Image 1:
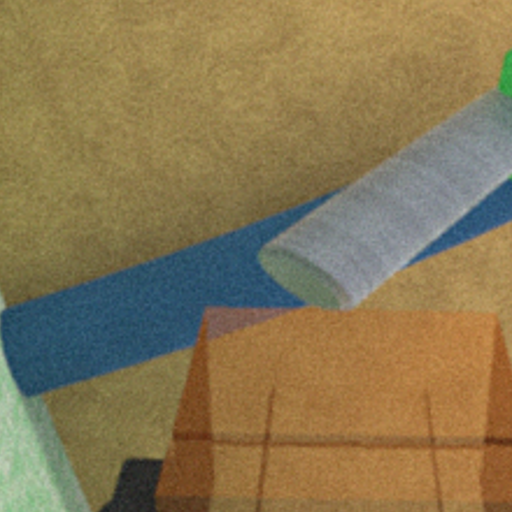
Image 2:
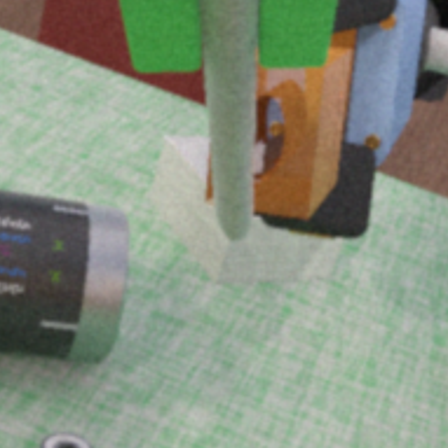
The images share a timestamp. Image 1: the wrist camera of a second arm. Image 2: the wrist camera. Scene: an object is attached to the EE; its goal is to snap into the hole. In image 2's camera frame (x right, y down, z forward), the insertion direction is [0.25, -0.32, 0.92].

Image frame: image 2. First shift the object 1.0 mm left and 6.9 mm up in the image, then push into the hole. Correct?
Not yet. Tilt the object's tail end 11° left and 32° down in the image, pivoting on its tip. Roll it 14° clockwise, as seen from its tail end. Then make that move, and guide it straight in.
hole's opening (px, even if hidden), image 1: (349, 399)
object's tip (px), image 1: (299, 283)
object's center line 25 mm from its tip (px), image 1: (394, 209)
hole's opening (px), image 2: (262, 138)
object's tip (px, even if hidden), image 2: (233, 202)
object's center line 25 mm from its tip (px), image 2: (232, 154)
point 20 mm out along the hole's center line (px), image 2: (240, 156)
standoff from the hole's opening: 29.4 mm
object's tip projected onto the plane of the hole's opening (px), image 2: (267, 170)
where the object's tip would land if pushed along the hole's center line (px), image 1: (289, 386)
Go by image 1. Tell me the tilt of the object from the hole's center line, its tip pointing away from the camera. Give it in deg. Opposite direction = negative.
12
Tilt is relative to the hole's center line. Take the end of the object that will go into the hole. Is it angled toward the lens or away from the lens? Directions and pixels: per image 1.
Away from the lens
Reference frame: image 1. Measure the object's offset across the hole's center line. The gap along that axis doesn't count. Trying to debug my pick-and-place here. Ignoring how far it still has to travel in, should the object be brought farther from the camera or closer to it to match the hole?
Farther
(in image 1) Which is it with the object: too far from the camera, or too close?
Too close to the camera, 1.4 mm.
